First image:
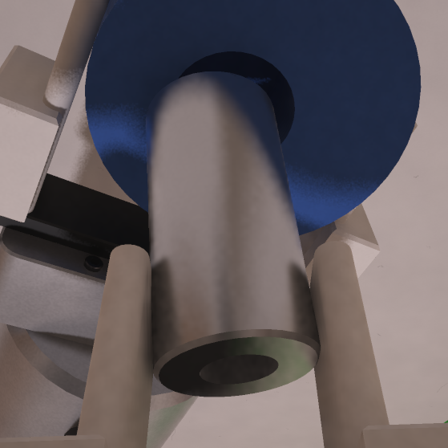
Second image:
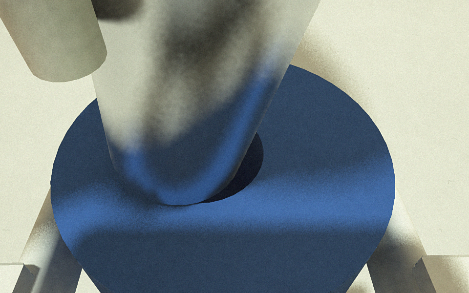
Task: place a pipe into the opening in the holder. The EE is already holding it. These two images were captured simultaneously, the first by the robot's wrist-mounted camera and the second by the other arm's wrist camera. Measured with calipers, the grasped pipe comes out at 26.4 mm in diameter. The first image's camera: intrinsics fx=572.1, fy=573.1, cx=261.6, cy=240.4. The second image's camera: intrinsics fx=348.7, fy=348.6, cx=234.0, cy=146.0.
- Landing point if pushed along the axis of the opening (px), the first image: [210, 112]
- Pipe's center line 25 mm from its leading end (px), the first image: [222, 221]

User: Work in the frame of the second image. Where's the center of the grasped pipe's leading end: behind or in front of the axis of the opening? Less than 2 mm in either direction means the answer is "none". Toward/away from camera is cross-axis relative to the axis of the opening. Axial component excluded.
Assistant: none

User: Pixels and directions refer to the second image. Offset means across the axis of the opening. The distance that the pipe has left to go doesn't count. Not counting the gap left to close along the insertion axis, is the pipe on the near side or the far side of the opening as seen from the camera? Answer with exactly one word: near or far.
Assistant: near
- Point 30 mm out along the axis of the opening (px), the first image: [240, 196]
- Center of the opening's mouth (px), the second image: [200, 150]
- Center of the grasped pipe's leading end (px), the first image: [211, 122]

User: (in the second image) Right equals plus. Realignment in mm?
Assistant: 4.4 mm

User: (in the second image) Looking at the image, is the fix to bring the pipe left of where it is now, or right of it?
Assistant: The fix is to bring it right.
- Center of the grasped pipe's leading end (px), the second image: [178, 142]

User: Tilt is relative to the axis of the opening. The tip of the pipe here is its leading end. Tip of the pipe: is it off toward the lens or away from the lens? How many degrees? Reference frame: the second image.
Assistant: Away from the lens, 14.6°

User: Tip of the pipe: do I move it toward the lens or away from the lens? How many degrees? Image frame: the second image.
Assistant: Toward the lens, 14.6°
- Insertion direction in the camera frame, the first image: [-0.09, -0.65, 0.76]
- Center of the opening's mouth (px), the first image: [232, 113]
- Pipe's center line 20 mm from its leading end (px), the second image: [186, 78]
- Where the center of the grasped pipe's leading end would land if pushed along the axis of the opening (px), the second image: [180, 156]
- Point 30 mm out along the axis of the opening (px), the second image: [189, 17]

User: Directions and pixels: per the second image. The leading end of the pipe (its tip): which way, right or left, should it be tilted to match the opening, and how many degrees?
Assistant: Right, 8.3°

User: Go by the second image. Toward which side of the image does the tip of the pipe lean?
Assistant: Left
